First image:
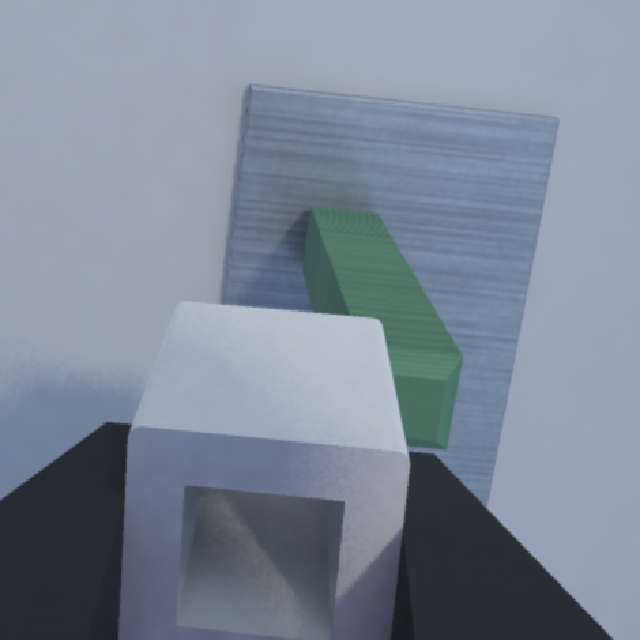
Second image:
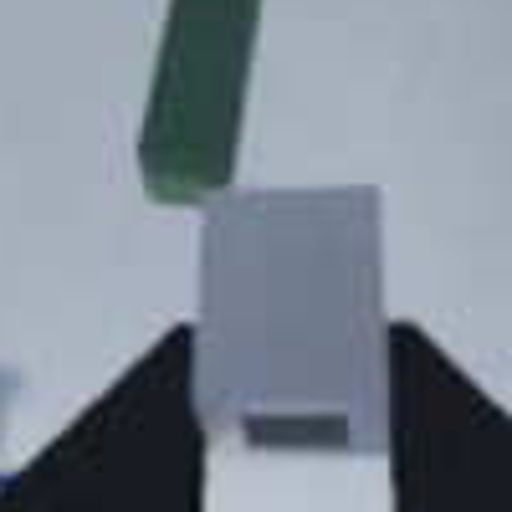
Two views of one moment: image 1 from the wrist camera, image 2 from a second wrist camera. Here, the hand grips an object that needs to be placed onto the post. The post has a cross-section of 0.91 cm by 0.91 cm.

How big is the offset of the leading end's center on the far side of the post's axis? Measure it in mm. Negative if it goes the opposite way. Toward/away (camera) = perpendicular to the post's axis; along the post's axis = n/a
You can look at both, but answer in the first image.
-4.9

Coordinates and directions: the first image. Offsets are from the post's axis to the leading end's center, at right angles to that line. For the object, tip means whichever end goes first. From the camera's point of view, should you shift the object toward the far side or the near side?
The far side

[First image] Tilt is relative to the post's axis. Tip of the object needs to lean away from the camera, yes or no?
No

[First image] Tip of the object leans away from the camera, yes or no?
Yes

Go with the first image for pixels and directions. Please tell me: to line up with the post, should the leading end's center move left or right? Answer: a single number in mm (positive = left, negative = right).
-11.2

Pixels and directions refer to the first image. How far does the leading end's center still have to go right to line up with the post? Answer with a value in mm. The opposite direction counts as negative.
11.2

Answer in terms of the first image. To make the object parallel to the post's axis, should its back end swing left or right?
Right

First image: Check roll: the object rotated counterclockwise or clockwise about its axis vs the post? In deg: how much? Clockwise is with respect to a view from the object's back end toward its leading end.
3 degrees counterclockwise

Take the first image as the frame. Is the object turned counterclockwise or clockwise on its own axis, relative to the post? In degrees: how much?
3 degrees counterclockwise

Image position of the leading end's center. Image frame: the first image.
(271, 404)

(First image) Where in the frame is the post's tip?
(408, 407)

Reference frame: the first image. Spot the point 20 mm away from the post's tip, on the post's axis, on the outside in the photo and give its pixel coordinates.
(466, 548)

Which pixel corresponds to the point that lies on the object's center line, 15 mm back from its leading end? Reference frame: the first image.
(263, 503)

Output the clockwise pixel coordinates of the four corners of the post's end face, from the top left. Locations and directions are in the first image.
(380, 373), (446, 380), (435, 441), (370, 434)

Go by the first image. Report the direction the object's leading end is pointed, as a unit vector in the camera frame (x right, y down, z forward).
[0.08, -0.20, 0.98]

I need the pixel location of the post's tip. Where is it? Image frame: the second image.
(181, 193)

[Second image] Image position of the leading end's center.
(296, 228)

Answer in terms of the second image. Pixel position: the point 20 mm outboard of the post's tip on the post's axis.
(149, 370)

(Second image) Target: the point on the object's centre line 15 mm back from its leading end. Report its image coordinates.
(295, 364)

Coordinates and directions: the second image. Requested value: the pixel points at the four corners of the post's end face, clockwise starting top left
(150, 175), (206, 181), (211, 209), (156, 204)

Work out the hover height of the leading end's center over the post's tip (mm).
2.6

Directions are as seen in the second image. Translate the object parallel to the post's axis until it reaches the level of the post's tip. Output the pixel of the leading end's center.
(299, 205)

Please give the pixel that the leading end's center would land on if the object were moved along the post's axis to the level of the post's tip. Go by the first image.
(269, 390)
